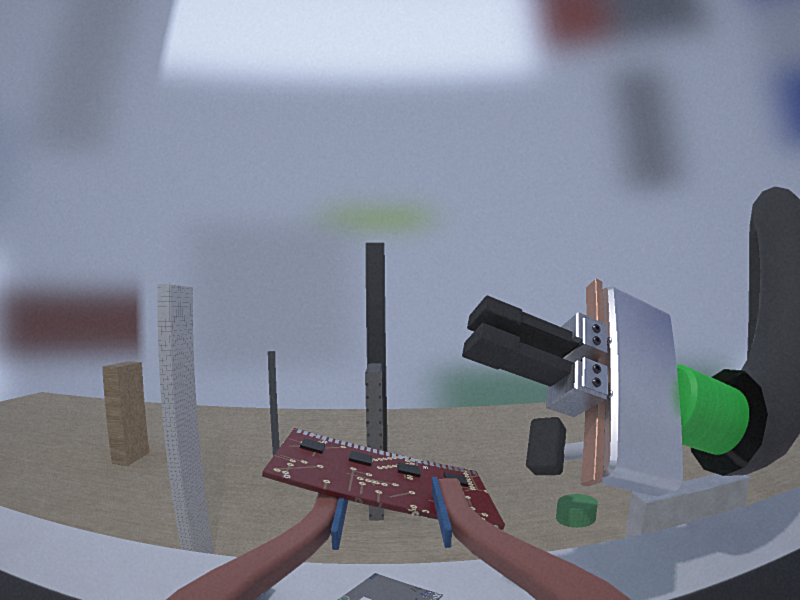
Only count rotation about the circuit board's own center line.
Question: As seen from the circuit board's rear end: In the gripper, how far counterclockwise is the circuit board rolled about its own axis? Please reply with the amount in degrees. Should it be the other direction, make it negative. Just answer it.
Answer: -15
